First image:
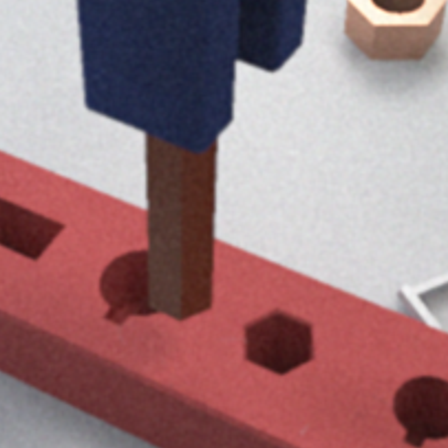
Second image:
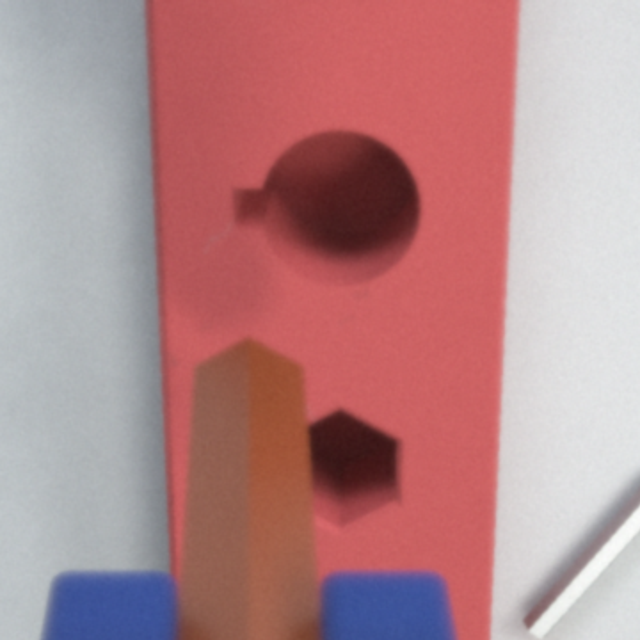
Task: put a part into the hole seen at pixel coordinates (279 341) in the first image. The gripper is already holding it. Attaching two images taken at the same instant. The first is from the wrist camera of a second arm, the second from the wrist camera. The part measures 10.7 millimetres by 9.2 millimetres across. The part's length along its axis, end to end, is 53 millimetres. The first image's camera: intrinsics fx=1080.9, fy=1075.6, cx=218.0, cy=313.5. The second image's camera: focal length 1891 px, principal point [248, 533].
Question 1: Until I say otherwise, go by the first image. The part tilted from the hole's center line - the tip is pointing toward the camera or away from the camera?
toward
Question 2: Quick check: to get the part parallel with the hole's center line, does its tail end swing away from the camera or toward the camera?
toward
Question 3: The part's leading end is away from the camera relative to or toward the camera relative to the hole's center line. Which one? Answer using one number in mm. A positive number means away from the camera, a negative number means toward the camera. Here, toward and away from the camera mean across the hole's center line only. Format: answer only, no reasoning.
0
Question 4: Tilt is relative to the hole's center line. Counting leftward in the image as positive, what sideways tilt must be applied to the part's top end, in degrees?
2.5°
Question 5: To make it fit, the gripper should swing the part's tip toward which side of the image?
Right
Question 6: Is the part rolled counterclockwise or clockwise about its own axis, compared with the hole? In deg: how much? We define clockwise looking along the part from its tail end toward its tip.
clockwise, 1.1°
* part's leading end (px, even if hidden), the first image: [181, 296]
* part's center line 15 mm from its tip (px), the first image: [181, 225]
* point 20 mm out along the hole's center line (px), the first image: [283, 261]
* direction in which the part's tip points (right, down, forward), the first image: [-0.03, 0.65, 0.76]
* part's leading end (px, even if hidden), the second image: [248, 392]
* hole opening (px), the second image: [339, 472]
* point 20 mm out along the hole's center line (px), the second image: [329, 575]
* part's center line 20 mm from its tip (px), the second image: [248, 499]
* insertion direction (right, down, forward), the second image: [0.08, -0.47, 0.88]
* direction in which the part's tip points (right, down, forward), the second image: [0.00, -0.47, 0.88]
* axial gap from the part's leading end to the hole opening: 12 mm
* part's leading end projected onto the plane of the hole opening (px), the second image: [259, 340]
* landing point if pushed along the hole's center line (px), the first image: [184, 342]
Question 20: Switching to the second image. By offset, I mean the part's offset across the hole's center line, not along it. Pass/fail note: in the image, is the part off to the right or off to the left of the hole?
Off to the left
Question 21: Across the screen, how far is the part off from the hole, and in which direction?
9 mm to the left
